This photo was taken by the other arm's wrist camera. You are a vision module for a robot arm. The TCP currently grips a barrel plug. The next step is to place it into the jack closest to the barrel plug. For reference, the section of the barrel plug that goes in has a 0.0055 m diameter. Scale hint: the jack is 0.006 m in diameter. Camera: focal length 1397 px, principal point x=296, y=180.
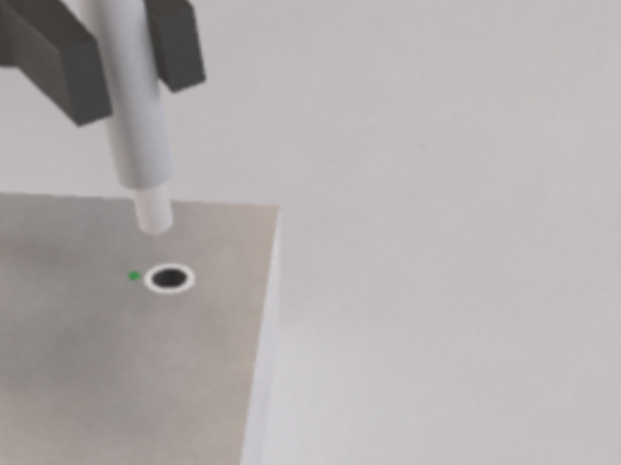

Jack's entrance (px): x=169, y=278
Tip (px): x=157, y=227
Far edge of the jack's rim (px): x=169, y=267
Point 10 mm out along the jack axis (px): x=167, y=227
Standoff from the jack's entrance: 0.76 cm
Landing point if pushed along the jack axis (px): x=159, y=265
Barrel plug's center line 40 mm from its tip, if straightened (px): x=145, y=1
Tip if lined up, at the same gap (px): x=167, y=239
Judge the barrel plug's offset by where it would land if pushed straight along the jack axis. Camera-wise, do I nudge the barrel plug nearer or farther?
nearer
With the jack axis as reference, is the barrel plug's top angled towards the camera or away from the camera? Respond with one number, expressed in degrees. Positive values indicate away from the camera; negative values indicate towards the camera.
-3
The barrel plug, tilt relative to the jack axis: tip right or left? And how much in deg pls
Right, 7°
